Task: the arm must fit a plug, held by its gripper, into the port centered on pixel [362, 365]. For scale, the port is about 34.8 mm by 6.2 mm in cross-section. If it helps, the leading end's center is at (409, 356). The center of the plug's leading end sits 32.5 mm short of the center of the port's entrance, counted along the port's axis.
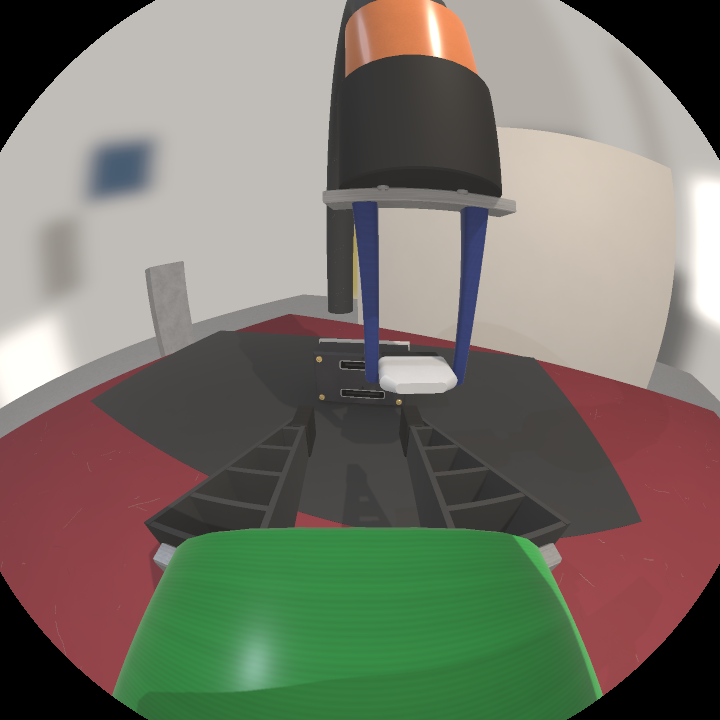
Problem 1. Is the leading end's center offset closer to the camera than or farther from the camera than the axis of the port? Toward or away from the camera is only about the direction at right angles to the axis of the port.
Closer

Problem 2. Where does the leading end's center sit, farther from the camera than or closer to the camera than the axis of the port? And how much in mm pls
25 mm closer

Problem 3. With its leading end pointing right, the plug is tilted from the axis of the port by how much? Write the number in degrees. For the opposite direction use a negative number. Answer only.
-6

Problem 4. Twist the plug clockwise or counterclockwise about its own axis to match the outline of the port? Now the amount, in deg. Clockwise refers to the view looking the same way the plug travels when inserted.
1° clockwise

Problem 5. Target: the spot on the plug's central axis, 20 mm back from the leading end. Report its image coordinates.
(414, 370)

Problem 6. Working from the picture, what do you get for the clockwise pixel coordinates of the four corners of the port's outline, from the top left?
(340, 361), (385, 363), (385, 370), (340, 368)

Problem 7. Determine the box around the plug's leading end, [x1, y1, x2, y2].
[381, 351, 436, 360]

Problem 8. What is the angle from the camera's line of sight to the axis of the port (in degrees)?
25

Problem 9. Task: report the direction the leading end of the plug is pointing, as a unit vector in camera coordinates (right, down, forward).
[0.03, -0.40, 0.92]

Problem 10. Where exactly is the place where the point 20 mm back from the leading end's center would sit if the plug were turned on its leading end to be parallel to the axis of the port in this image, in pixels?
(411, 370)

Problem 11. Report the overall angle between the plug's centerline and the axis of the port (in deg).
6
